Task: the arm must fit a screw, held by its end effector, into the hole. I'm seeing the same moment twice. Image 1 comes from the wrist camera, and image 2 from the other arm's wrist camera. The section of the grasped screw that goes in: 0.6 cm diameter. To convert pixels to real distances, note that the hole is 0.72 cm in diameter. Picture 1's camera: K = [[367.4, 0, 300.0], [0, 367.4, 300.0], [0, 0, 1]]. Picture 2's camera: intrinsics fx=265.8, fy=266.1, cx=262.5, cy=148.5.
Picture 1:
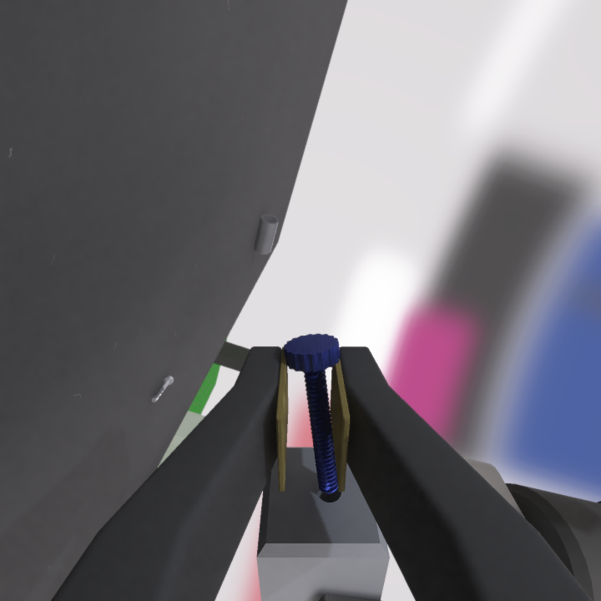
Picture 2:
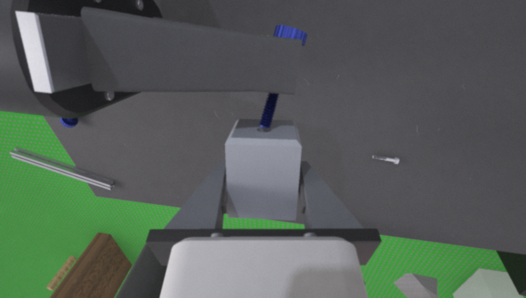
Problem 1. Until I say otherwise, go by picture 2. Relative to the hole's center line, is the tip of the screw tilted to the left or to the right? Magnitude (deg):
Left, 14.4 degrees
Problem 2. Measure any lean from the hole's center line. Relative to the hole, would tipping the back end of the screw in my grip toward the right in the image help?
No
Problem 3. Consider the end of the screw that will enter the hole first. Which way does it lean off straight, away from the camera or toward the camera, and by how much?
Toward the camera, 6.7°
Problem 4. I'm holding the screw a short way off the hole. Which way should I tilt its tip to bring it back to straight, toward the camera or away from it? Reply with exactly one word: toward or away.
away
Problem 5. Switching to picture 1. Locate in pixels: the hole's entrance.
(329, 490)
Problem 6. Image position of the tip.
(328, 486)
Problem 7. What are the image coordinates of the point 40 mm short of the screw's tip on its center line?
(312, 359)
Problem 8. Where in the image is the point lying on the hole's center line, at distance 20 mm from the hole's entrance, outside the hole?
(331, 443)
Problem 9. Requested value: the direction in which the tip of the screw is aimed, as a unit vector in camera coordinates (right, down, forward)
[0.12, 0.96, 0.25]
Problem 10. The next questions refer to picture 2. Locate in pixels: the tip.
(264, 126)
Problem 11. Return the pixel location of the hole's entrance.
(264, 129)
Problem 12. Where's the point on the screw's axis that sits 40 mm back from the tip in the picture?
(288, 40)
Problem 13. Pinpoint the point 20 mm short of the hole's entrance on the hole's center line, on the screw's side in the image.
(265, 88)
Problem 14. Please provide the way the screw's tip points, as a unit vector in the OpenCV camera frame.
[-0.27, 0.92, 0.28]
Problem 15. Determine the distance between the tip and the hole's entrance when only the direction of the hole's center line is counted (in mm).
1.6 mm
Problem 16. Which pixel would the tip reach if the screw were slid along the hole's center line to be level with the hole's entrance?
(264, 129)
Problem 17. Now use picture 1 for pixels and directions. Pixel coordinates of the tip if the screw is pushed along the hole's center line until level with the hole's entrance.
(328, 490)
